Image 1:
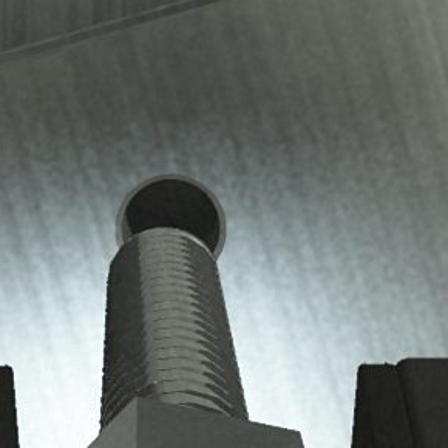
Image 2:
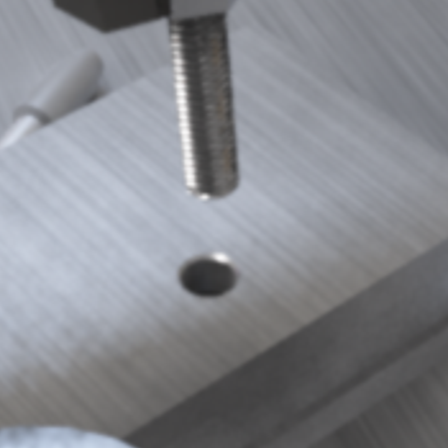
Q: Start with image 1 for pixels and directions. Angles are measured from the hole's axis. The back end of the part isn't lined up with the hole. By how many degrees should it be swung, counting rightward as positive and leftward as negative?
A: -3°

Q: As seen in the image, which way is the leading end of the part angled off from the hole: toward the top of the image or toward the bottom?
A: top

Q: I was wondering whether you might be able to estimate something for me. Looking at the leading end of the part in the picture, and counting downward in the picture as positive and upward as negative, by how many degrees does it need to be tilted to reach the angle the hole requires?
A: +5°

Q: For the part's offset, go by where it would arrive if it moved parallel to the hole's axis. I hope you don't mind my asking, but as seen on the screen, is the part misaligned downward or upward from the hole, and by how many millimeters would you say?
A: Upward, 1 mm
